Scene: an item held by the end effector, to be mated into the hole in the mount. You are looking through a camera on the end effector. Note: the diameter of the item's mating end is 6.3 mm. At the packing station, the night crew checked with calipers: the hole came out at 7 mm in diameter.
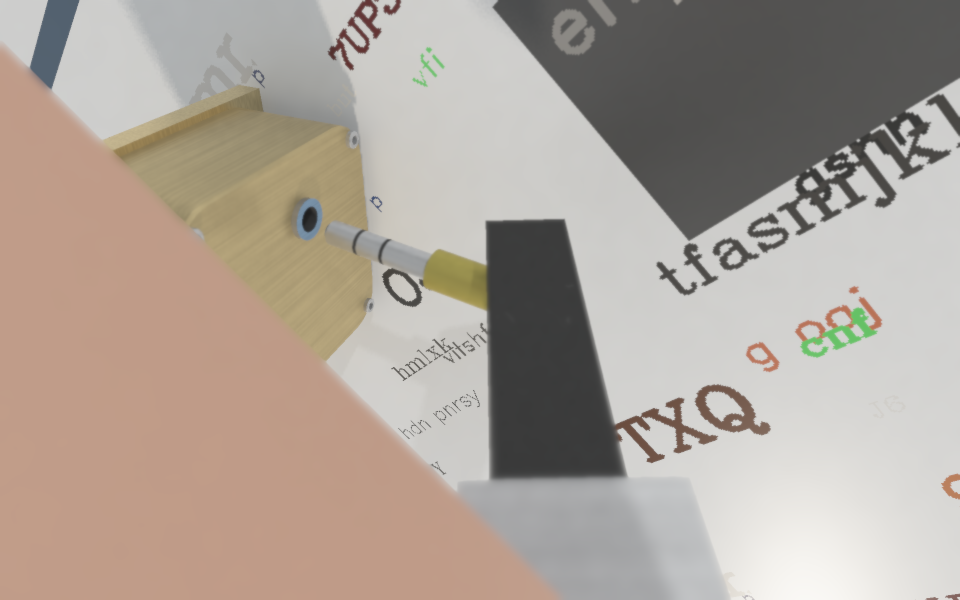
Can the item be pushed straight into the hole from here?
No. Tilt the item's tail end 5.6 degrees up in the image and 2.1 degrees farther from the camera, pivoting on its leading end. Shift the item 1.8 mm up in the image and 7.0 mm farther from the camera. Then slide it straight in.

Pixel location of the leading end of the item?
(330,231)

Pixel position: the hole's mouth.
(309,219)

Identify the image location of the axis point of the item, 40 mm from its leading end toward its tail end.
(471,282)

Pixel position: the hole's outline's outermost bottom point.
(307,232)

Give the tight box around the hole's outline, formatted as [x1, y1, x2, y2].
[301, 206, 317, 232]

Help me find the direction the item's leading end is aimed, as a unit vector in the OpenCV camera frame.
[-0.89, -0.33, 0.33]

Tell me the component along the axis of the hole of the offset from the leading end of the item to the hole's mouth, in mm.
11.2 mm
